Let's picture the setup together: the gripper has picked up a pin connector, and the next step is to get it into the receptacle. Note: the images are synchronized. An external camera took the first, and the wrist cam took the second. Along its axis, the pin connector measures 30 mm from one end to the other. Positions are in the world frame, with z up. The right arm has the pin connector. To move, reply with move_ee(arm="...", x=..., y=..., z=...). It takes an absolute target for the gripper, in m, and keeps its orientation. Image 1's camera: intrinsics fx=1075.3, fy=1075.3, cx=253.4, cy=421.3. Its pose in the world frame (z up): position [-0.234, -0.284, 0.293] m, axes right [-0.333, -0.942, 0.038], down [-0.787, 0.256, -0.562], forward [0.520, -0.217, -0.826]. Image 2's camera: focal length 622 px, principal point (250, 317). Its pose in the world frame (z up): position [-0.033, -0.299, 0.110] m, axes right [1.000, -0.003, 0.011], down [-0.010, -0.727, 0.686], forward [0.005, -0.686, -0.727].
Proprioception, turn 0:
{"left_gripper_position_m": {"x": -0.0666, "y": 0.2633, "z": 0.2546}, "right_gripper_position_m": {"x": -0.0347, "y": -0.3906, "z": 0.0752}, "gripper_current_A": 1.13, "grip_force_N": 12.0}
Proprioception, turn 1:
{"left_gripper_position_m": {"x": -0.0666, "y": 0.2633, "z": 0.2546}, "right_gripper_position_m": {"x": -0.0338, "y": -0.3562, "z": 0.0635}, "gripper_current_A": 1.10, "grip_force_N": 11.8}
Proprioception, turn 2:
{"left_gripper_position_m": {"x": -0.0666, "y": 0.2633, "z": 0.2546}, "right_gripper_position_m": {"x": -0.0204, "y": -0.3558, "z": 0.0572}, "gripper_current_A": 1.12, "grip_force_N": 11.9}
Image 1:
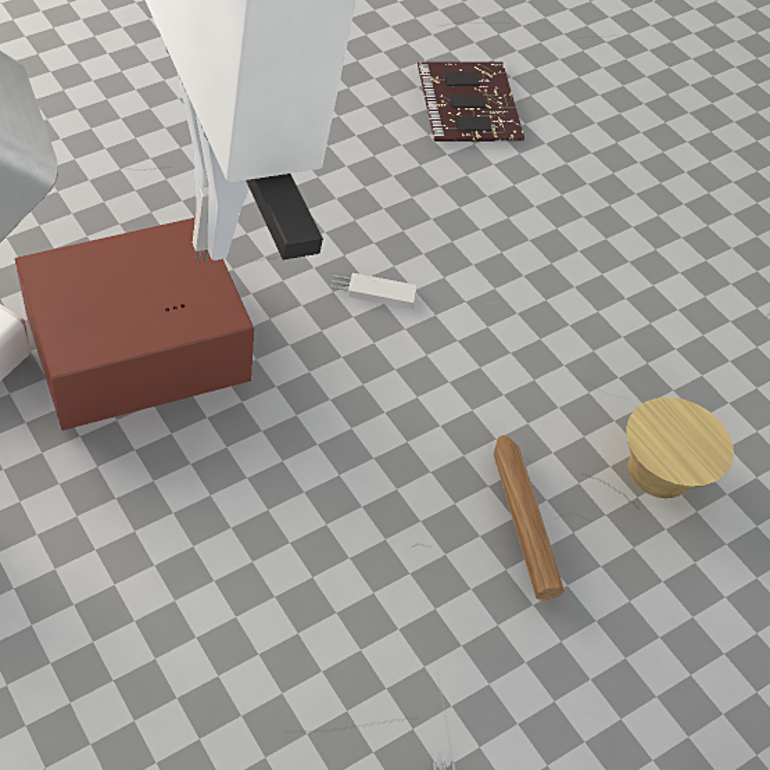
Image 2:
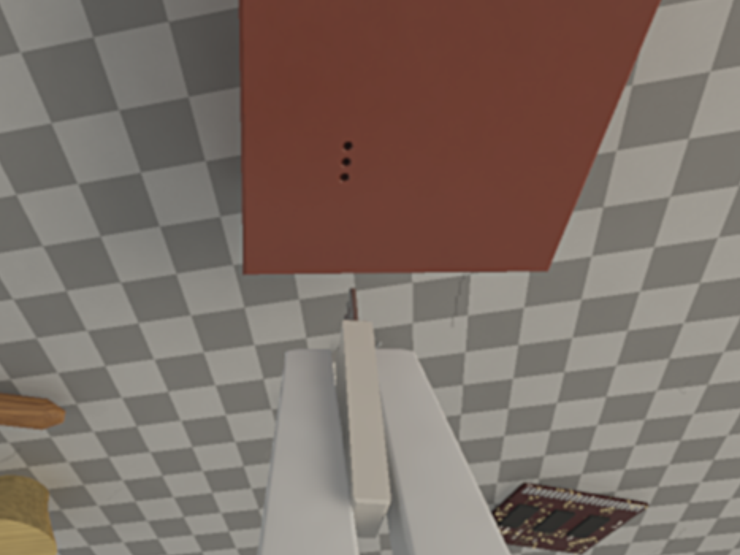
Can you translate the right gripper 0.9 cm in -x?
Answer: move_ee(arm="right", x=-0.0294, y=-0.3558, z=0.0572)
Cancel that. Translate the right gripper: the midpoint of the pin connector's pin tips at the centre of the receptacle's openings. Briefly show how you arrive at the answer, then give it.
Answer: Now at {"x": -0.0204, "y": -0.3558, "z": 0.0572}
Move by {"x": 0.0009, "y": 0.0099, "z": -0.0197}
x: -0.0204 + 0.0009 = -0.0195
y: -0.3558 + 0.0099 = -0.3459
z: 0.0572 - 0.0197 = 0.0375
So: move_ee(arm="right", x=-0.0195, y=-0.3459, z=0.0375)
